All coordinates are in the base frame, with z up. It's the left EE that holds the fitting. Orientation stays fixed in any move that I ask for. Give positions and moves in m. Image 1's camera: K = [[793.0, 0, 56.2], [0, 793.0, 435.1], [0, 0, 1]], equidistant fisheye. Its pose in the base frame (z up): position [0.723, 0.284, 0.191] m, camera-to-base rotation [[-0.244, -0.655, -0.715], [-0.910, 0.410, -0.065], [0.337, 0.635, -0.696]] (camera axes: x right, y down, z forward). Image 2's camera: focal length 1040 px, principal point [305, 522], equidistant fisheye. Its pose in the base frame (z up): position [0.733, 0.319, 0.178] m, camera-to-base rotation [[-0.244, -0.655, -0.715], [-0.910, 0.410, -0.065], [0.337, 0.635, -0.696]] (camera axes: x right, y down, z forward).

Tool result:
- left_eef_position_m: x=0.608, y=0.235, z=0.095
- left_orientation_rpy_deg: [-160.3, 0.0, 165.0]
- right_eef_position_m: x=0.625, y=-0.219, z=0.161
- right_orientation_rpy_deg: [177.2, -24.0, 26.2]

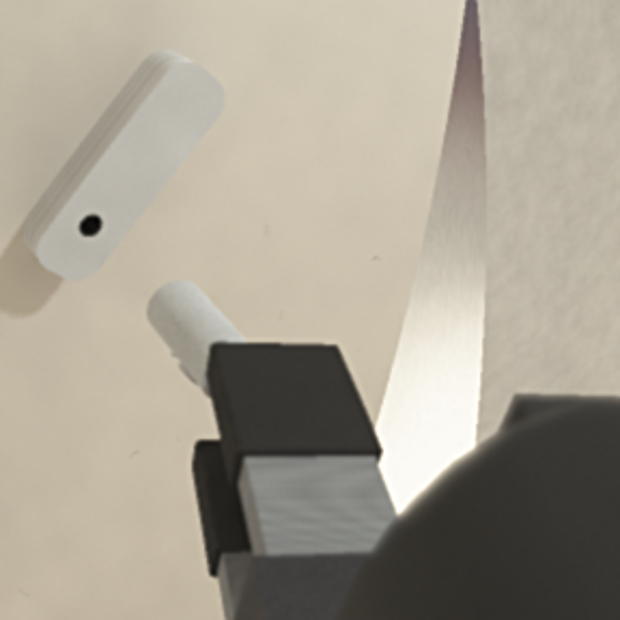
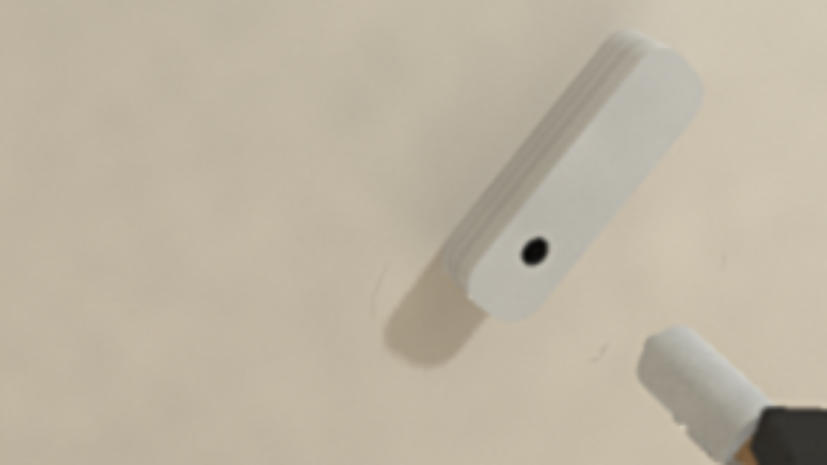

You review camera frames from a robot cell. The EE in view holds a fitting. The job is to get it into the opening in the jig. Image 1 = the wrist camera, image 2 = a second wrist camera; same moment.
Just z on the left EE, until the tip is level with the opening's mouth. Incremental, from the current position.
x=0.000, y=0.000, z=-0.038
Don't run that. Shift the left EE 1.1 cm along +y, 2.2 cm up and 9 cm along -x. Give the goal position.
x=0.518, y=0.246, z=0.117
